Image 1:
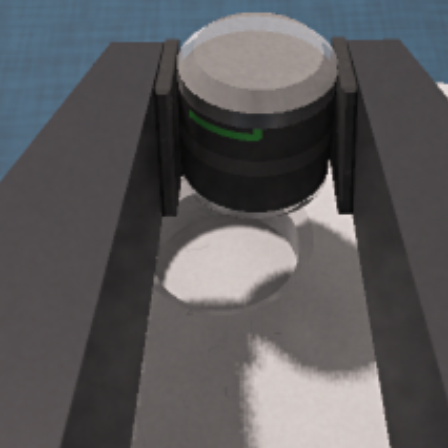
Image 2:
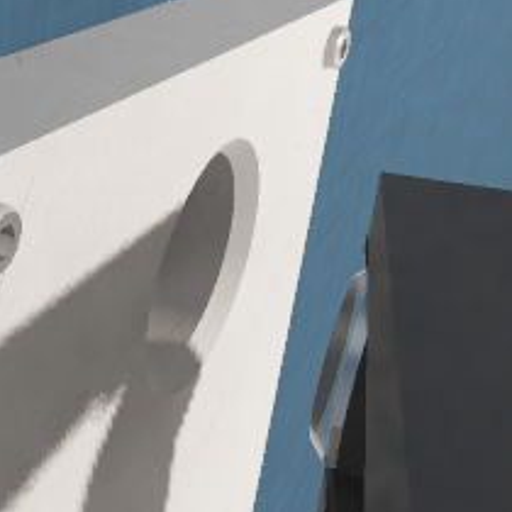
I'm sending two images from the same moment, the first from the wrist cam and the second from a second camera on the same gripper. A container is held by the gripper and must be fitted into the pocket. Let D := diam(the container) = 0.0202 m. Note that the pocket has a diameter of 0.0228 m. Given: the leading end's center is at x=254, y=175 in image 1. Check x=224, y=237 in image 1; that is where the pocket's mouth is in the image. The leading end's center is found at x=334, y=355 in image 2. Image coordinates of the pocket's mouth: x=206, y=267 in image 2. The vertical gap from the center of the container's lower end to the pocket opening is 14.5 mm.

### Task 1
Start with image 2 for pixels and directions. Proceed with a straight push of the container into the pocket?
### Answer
No. Swing the container's back end 5.9 degrees to the near side, pivoting on its leading end. Shift the container 4.2 mm toward the top of the picture and 2.1 mm to the near side. Then slide it straight in.
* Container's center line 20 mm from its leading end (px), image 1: x=258, y=60
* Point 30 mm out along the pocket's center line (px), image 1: x=216, y=95
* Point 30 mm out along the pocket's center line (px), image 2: x=500, y=363
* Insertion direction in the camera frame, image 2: [-0.92, -0.24, 0.31]
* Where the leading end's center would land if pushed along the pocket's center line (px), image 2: x=199, y=309
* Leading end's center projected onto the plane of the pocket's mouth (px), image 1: x=255, y=238
